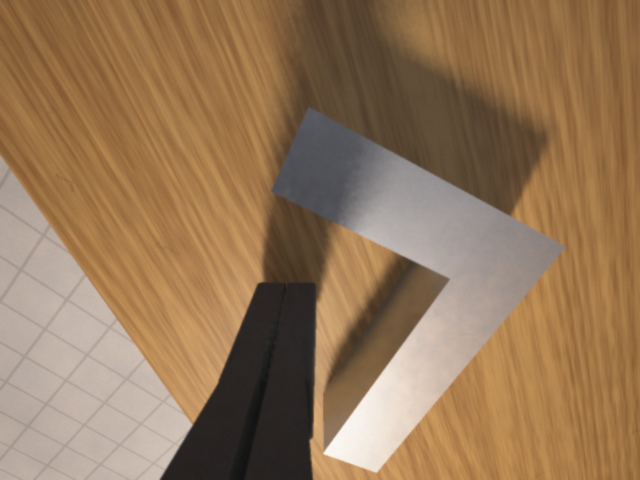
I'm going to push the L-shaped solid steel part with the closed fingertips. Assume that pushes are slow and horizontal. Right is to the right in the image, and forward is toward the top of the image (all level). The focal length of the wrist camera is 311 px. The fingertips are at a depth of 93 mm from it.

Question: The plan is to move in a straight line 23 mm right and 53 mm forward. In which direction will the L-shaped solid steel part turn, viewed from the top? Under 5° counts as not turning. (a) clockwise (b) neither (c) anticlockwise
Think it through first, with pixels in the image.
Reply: The push goes from (287, 305) to (373, 114).
In the image, it goes mostly up.
The center of mass is at (403, 291). Projected to the push's height, it's at (398, 281).
The push's line passes left of the center of mass.
Pushing up, left of the center of mass, turns it clockwise.
Answer: a
